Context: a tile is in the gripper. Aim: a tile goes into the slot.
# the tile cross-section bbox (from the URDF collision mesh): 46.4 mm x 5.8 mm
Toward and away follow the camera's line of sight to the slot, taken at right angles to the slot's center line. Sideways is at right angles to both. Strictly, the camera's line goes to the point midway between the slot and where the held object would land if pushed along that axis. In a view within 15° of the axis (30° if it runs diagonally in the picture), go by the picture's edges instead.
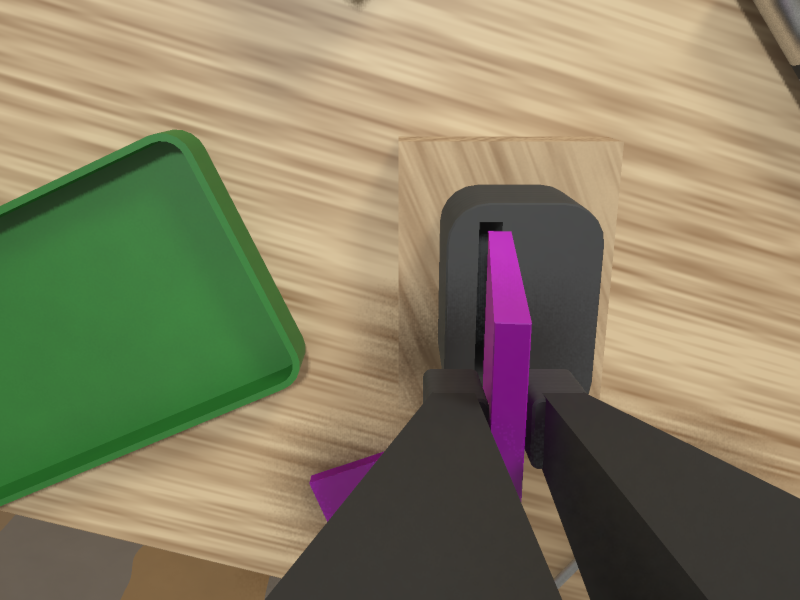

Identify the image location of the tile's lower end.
x=496, y=317

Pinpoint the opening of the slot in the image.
x=488, y=302

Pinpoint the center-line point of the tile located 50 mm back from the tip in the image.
x=501, y=394

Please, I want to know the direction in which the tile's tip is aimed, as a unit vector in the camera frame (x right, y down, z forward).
[0.11, -0.28, 0.95]

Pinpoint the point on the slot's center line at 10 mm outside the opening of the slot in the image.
x=492, y=313

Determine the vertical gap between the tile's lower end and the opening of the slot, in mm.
17 mm

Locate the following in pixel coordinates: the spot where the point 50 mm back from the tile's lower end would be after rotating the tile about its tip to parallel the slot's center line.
x=529, y=399

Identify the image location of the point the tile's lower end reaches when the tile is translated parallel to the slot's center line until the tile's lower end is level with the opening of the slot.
x=488, y=297

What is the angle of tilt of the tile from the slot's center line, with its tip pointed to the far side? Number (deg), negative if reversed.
+3.4

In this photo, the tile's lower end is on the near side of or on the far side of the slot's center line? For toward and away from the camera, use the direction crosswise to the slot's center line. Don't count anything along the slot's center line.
near side

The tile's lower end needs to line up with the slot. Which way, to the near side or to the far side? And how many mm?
far side, 1 mm

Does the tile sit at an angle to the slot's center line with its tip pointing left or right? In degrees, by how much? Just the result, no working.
right, 5.4 degrees

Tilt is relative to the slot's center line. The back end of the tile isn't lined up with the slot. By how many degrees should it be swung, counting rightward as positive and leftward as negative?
+5.4°
